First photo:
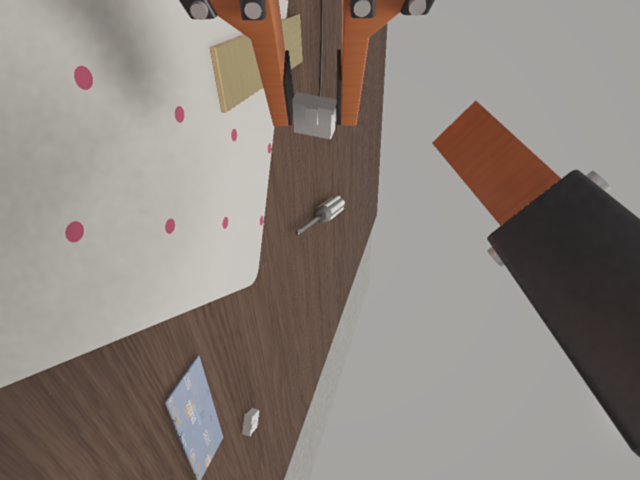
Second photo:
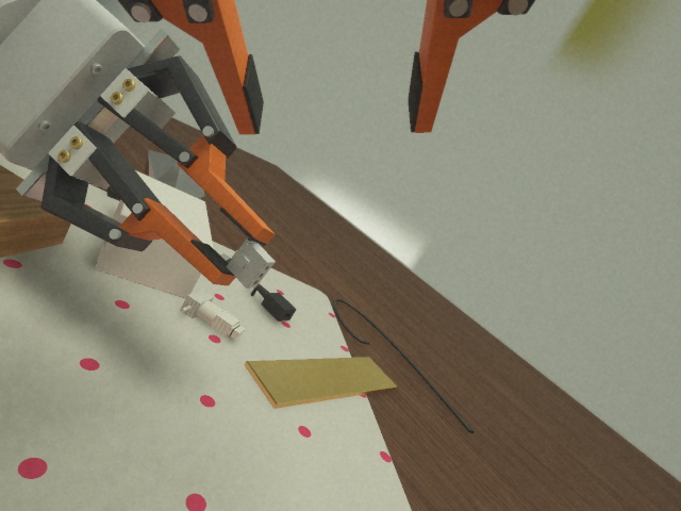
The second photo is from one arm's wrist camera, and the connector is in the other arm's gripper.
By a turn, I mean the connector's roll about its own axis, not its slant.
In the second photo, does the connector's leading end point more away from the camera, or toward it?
toward
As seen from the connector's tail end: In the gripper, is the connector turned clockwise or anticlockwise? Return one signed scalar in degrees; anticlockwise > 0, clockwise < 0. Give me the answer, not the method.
-15
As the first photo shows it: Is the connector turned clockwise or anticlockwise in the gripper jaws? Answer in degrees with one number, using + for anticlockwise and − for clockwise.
-15
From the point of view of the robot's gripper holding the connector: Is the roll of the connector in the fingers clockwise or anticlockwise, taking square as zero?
clockwise
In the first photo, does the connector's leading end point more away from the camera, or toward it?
away
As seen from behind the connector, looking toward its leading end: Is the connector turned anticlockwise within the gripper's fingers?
no
